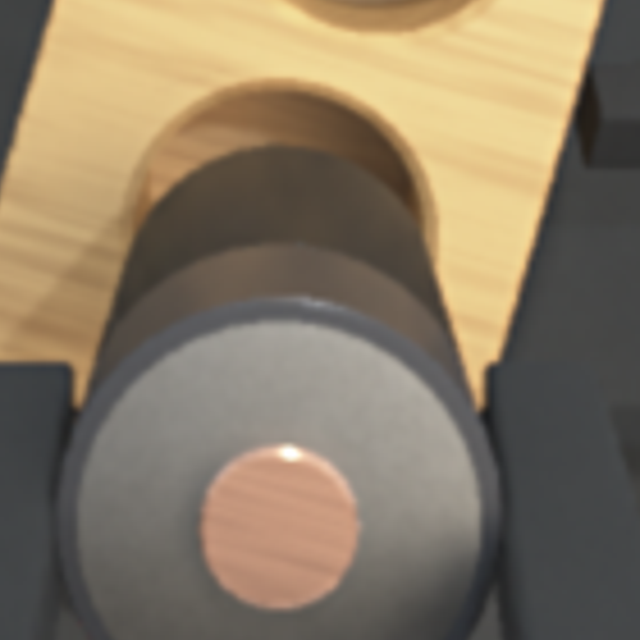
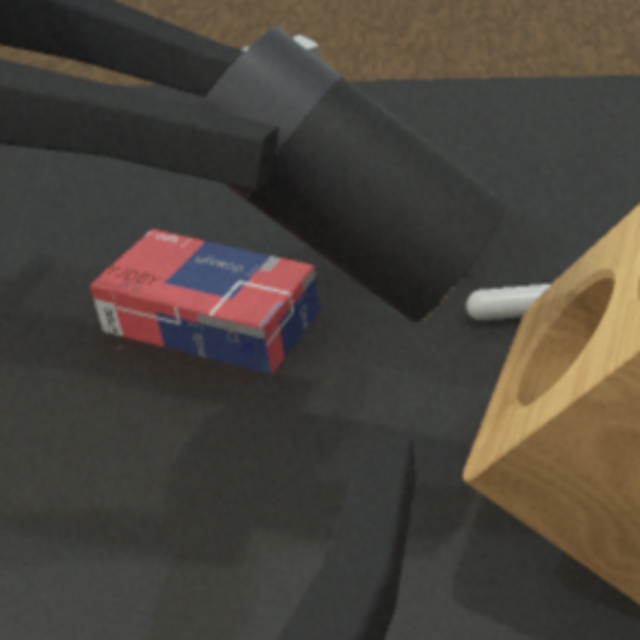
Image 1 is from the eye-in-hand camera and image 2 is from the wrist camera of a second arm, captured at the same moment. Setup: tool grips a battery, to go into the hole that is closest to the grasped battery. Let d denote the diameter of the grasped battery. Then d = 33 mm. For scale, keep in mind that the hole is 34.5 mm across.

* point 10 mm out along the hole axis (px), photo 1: (279, 259)
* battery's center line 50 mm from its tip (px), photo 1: (278, 471)
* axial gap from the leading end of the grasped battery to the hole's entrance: 28.4 mm
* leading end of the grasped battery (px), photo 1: (278, 303)
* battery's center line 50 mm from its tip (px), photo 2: (272, 120)
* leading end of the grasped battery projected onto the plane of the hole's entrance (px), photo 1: (278, 239)
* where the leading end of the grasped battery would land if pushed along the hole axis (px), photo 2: (560, 336)
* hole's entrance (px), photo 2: (560, 336)
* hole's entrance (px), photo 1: (279, 238)
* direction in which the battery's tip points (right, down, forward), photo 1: [0.00, -0.01, 1.00]
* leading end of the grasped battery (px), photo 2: (460, 261)
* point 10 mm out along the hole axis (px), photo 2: (525, 310)

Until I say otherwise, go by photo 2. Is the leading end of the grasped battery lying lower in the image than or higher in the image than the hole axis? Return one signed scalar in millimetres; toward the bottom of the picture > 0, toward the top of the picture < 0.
0.1
